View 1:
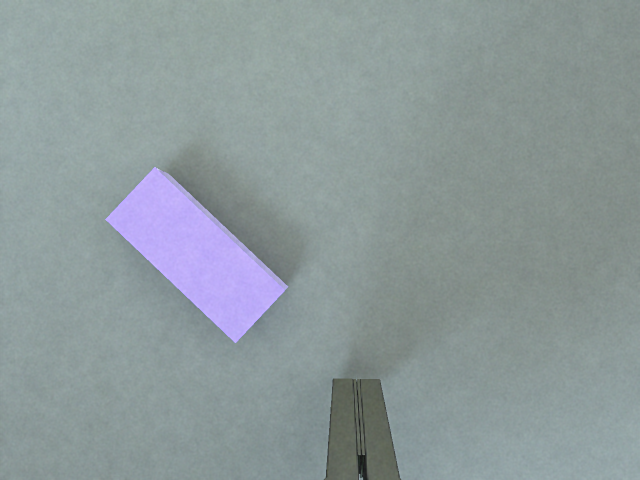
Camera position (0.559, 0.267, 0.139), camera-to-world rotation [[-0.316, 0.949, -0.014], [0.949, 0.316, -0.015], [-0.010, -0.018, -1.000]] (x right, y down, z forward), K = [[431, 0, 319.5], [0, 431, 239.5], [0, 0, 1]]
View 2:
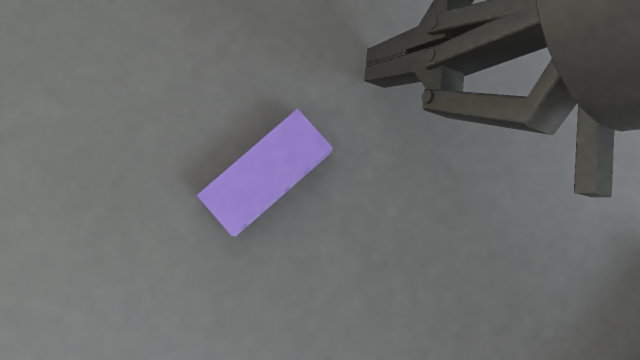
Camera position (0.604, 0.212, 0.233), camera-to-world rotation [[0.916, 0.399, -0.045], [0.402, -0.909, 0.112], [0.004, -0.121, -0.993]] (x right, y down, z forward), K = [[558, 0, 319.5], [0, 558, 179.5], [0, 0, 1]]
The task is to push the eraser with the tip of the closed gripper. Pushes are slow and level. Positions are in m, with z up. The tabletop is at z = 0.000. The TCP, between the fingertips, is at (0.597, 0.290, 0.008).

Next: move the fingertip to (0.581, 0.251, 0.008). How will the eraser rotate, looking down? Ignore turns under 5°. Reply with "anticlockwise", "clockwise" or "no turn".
no turn
